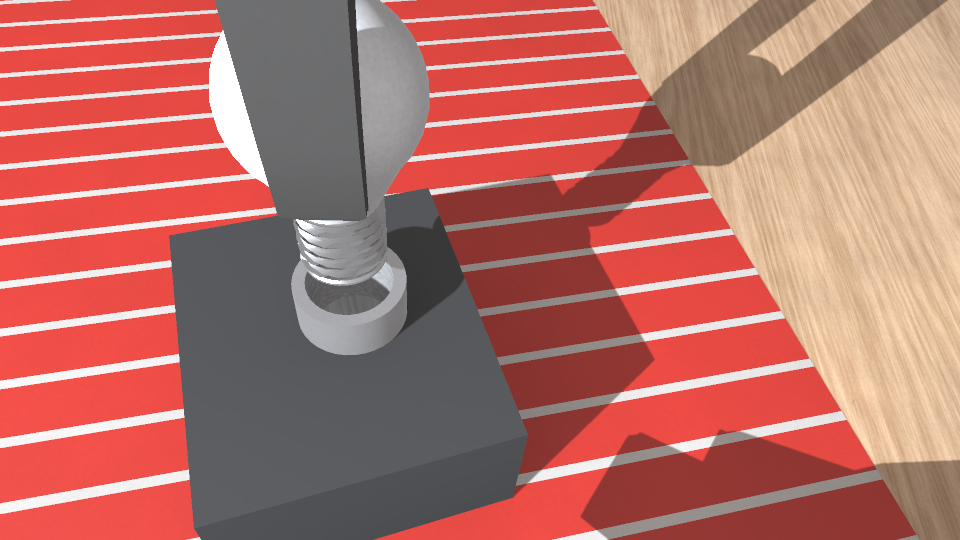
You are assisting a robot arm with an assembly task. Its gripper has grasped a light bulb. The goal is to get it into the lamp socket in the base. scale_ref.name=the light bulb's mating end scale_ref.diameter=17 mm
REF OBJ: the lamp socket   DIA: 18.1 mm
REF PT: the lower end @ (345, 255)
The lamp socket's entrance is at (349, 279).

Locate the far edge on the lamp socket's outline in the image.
(345, 247)
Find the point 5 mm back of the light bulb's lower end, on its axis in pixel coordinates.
(342, 237)
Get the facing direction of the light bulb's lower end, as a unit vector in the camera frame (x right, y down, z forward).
[-0.04, 0.66, 0.75]
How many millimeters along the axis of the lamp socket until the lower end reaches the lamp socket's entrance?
9.1 mm
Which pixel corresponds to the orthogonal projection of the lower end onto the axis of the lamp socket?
(345, 250)
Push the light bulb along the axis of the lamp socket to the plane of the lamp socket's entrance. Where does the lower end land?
(348, 284)
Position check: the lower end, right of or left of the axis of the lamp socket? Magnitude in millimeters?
0.2 mm left
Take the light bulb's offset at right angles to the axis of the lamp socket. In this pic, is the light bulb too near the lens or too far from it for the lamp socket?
Too near
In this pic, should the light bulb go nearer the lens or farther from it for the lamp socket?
Farther
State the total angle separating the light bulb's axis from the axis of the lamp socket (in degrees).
2.1
